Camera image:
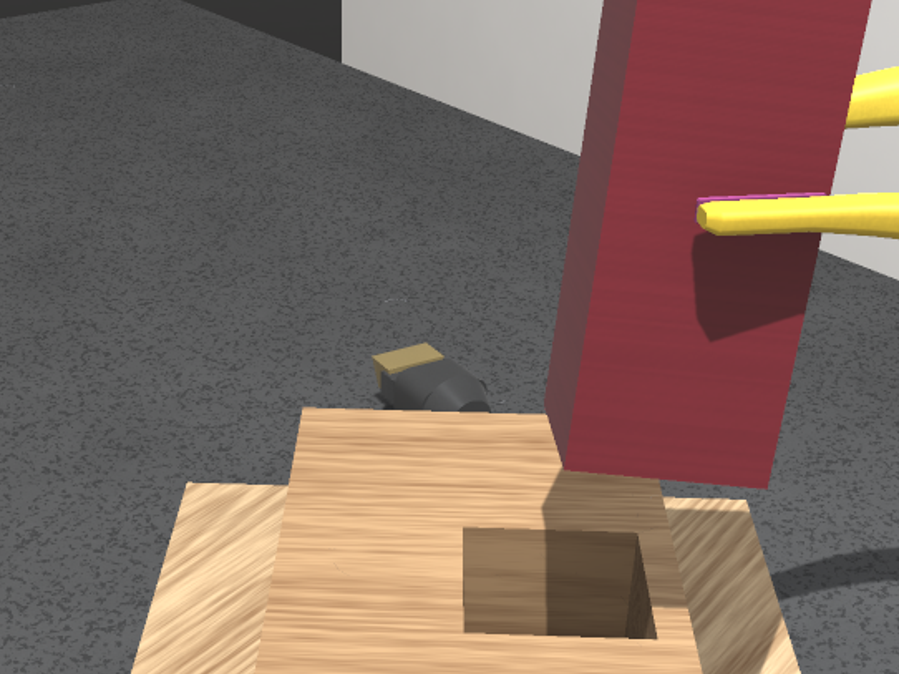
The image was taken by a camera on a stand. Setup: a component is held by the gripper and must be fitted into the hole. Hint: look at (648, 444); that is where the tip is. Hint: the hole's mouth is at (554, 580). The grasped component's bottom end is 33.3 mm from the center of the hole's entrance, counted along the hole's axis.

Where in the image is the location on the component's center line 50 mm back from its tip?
(693, 192)
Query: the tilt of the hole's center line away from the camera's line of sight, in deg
55°
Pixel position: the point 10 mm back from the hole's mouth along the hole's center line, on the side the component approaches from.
(558, 540)
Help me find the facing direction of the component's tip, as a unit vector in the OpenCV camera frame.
[-0.10, 0.92, 0.38]
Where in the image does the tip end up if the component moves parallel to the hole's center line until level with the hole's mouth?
(631, 581)
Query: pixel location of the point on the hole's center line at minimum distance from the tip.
(567, 443)
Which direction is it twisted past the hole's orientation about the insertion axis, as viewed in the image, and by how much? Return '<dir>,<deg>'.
counterclockwise,2
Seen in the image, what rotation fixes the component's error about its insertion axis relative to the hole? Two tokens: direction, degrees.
clockwise 2
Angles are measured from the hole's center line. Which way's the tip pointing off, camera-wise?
Toward the camera.
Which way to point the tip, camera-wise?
Away from the camera.
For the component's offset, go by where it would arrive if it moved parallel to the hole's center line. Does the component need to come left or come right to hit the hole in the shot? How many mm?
Left, 16 mm
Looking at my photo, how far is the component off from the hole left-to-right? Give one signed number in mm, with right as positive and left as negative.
+16 mm
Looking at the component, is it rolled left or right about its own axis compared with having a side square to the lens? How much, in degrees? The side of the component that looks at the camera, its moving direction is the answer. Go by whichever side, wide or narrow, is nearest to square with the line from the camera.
right, 13°
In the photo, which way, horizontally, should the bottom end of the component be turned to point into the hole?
Right
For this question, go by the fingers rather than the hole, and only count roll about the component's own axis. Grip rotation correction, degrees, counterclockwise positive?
+9°
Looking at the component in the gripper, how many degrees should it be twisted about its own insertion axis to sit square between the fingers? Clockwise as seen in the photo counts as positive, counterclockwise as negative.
-9°
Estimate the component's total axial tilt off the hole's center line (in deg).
11°
